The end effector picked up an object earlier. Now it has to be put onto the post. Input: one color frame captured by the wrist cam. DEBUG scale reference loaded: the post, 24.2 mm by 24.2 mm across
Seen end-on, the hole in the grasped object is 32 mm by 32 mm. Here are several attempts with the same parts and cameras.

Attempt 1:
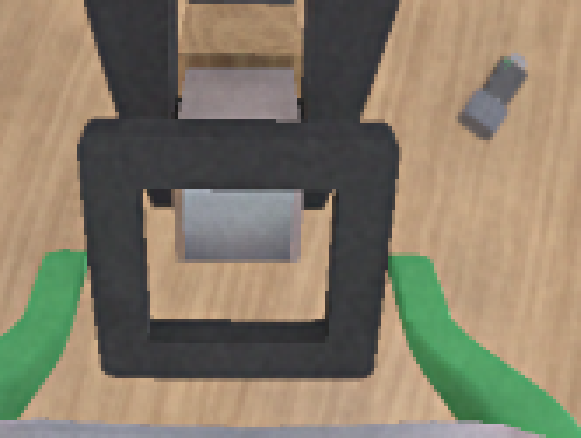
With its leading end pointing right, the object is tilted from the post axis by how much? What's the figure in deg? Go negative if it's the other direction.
0

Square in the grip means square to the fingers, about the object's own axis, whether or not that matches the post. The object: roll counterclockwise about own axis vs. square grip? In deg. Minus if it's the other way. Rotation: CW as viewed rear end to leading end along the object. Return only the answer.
0

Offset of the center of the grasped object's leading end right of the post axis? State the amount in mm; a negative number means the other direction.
0.0

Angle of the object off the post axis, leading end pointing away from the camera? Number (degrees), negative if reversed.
0
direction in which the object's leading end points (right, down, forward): [-0.07, -0.38, 0.92]
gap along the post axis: 10.7 mm

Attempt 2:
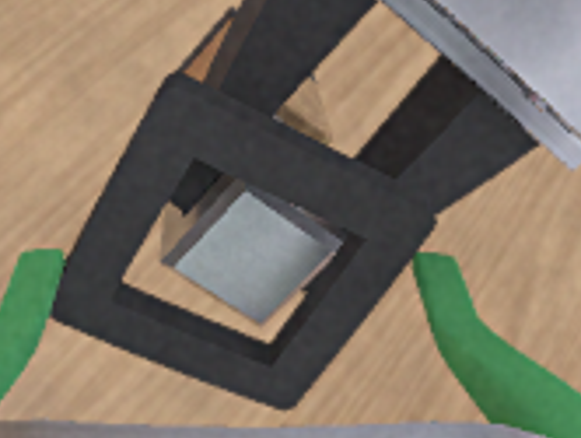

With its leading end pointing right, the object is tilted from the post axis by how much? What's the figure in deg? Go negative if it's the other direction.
1

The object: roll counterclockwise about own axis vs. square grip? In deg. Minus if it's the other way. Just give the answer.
-28

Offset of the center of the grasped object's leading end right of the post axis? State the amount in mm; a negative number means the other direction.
-3.1

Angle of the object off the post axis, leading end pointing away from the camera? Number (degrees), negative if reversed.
-2
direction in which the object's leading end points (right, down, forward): [-0.08, -0.37, 0.93]
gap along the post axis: 1.6 mm

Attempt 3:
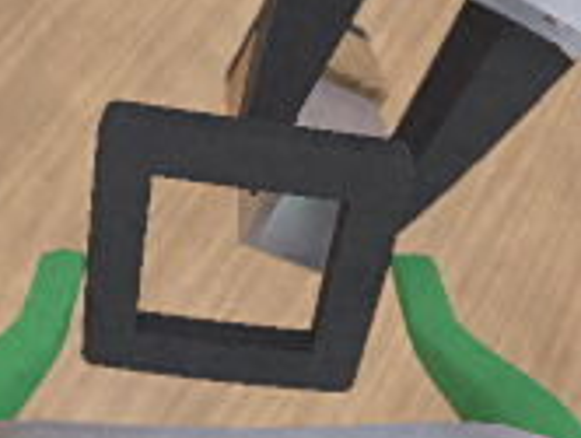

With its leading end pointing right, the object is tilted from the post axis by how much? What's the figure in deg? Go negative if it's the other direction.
0

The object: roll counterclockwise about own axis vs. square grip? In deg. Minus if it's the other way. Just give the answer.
-8

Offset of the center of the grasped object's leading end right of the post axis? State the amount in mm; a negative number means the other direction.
-16.2

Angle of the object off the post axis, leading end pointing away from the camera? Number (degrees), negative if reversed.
1
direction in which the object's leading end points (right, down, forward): [-0.08, -0.35, 0.93]
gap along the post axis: 11.1 mm

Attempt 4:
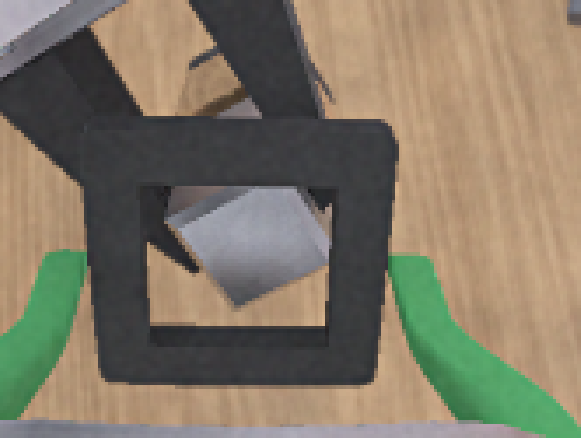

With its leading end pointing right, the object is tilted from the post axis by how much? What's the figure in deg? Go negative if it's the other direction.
-2

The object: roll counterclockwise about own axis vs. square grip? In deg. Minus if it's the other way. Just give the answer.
0

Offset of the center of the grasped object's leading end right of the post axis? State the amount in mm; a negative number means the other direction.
-2.8

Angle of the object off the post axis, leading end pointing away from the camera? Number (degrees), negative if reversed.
1
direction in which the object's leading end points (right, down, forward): [-0.07, -0.30, 0.95]
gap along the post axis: 6.6 mm
